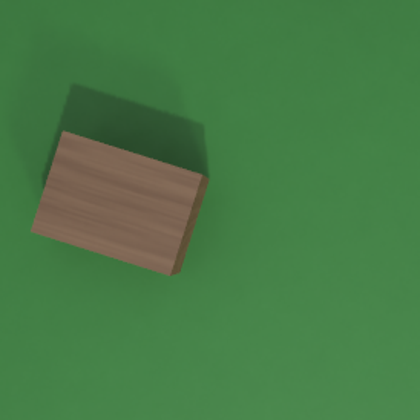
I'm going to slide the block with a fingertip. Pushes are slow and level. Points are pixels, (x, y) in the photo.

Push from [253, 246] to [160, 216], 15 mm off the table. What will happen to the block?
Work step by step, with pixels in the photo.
In the photo, it goes mostly left.
The center of mass is at [123, 204].
The push's line passes through the center of mass.
Pushing left, through the center of mass, slides it with almost no turn.
Answer: It slides along with almost no turn.
